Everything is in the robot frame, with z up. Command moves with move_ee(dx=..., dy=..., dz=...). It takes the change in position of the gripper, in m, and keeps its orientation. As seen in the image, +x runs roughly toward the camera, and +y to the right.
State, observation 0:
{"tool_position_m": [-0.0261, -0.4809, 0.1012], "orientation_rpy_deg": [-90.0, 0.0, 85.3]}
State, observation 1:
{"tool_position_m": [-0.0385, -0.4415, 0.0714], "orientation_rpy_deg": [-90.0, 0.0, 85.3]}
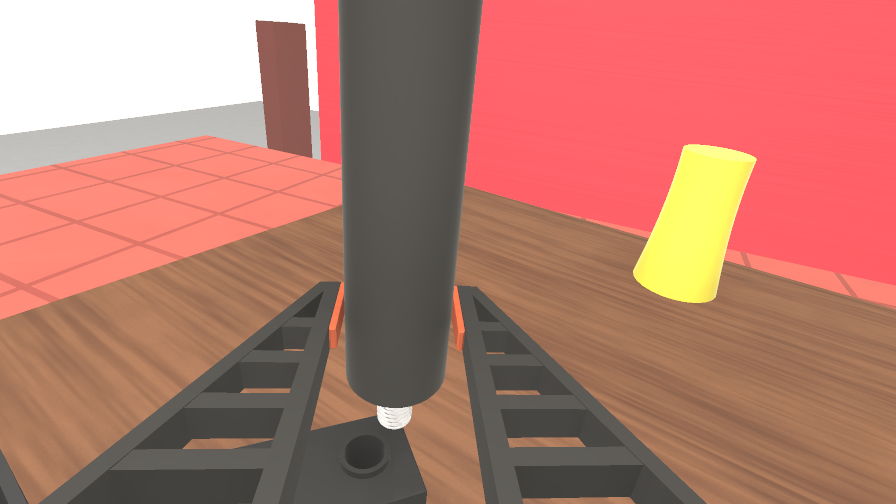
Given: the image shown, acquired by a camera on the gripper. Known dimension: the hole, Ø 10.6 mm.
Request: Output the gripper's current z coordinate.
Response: 0.0714 m

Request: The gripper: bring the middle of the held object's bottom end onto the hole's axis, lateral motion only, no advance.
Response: move_ee(dx=0.0098, dy=-0.0081, dz=0.0000)

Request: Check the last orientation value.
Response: [-90.0, 0.0, 85.3]
